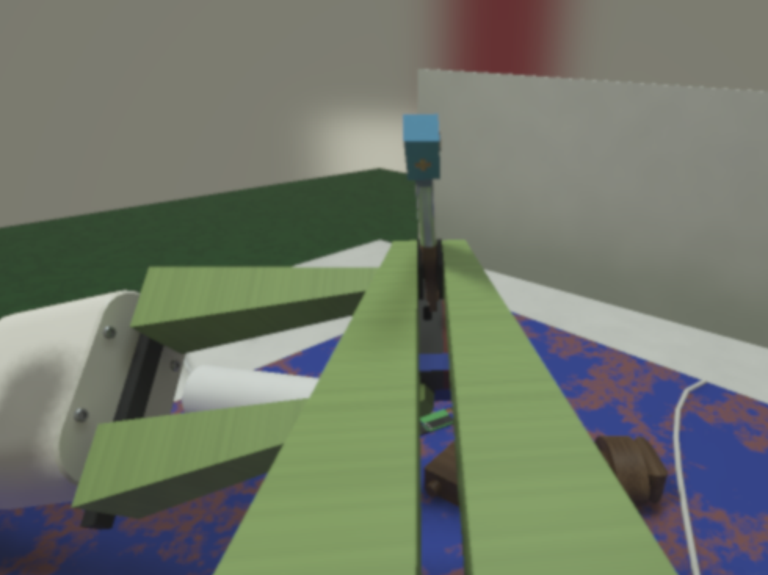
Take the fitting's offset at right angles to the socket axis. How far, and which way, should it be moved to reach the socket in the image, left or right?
2.0 mm left
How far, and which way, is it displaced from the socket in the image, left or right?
2.0 mm right
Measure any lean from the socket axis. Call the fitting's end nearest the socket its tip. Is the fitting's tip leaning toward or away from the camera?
It's leaning away from the camera.
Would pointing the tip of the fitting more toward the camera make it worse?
No
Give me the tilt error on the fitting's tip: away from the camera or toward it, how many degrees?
Away from the camera, 3°
